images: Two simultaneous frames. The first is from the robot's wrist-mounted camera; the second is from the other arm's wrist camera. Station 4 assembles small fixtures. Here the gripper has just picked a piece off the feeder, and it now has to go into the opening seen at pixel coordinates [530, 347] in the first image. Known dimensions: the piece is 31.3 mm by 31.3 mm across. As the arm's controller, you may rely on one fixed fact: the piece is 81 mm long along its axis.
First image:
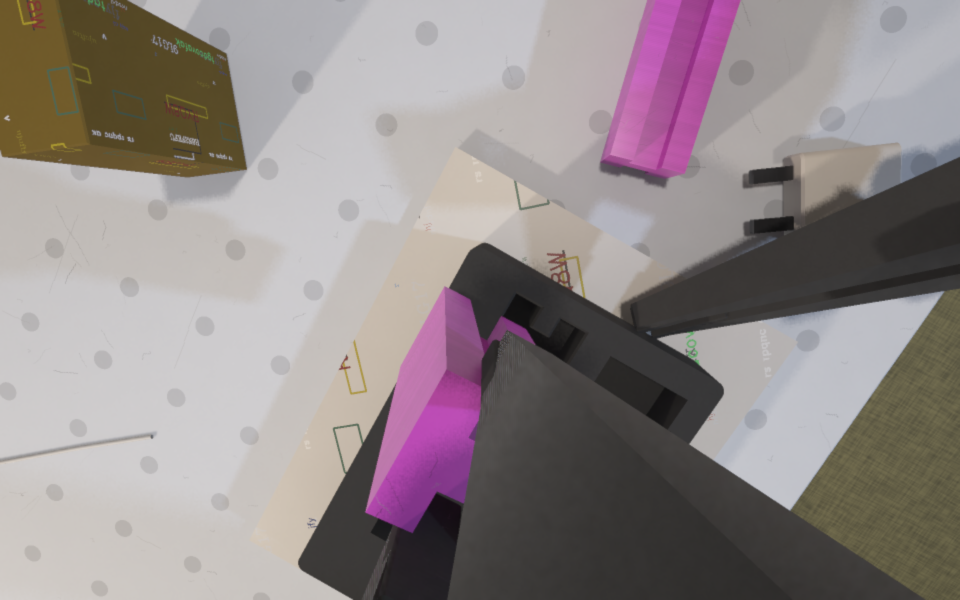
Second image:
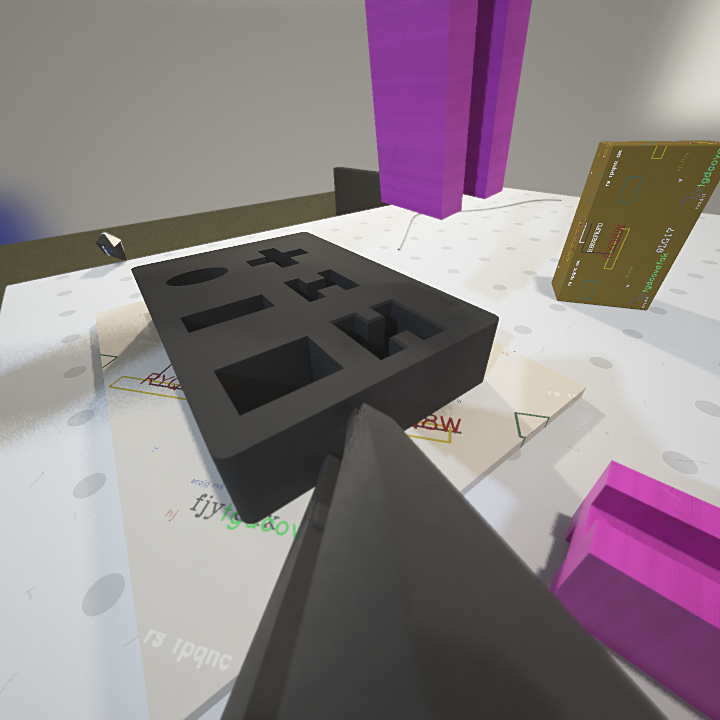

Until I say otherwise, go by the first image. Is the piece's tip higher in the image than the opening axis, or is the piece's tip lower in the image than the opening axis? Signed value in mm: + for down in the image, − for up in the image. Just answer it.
-11.2
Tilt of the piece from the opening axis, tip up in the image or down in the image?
up
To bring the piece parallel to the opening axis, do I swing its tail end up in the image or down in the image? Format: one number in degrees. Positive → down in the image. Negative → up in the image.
-3
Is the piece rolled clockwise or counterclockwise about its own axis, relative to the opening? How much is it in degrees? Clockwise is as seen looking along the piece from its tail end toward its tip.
0°
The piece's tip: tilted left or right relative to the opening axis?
left
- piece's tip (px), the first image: [463, 347]
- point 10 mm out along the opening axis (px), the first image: [530, 353]
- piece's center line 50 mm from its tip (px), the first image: [471, 408]
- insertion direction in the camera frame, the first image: [0.09, -0.16, 0.98]
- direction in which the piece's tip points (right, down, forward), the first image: [-0.07, -0.21, 0.98]
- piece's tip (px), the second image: [439, 196]
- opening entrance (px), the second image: [387, 325]
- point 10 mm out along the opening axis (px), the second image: [387, 303]
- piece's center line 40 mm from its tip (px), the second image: [444, 52]
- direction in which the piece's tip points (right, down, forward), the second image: [0.13, 0.71, 0.69]
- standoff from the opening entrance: 45.9 mm
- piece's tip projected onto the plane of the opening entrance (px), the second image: [427, 306]
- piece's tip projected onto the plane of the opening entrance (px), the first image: [476, 320]
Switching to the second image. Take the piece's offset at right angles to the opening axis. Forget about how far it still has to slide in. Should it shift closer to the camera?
Yes
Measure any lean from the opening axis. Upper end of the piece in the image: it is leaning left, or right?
left
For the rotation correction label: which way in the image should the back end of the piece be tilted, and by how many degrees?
Right, 5°
